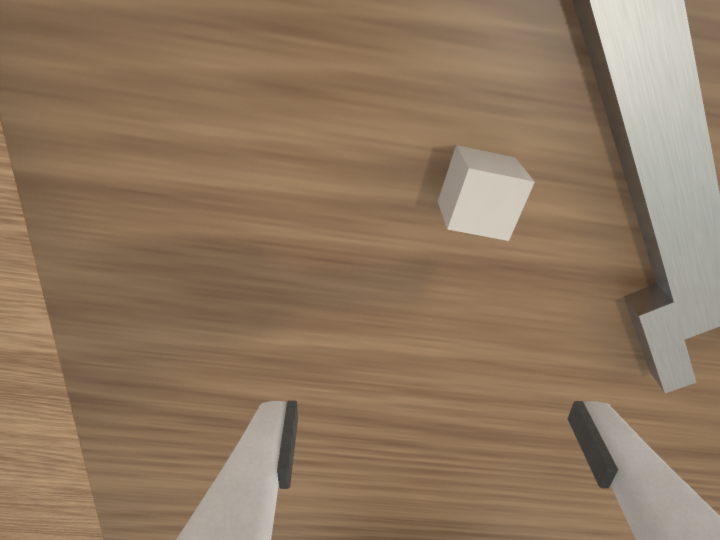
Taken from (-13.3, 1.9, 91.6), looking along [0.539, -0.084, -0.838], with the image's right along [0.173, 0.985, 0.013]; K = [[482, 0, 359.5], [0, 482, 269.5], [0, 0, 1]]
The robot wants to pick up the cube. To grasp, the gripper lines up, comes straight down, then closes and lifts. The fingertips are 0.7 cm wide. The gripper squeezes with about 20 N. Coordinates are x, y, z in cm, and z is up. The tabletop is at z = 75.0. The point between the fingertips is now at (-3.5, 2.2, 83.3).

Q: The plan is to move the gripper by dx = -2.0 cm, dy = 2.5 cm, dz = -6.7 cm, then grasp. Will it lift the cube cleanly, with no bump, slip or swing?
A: Yes.
